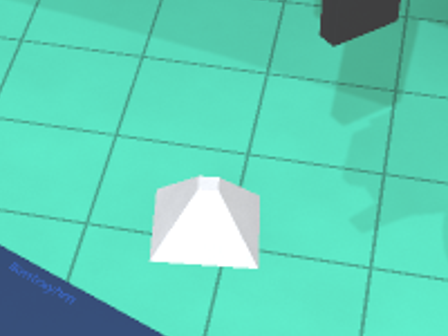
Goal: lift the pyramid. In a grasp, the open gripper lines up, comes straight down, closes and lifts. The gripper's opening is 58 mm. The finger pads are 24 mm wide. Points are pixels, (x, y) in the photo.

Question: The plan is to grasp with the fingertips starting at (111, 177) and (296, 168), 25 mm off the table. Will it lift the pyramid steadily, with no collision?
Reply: No.
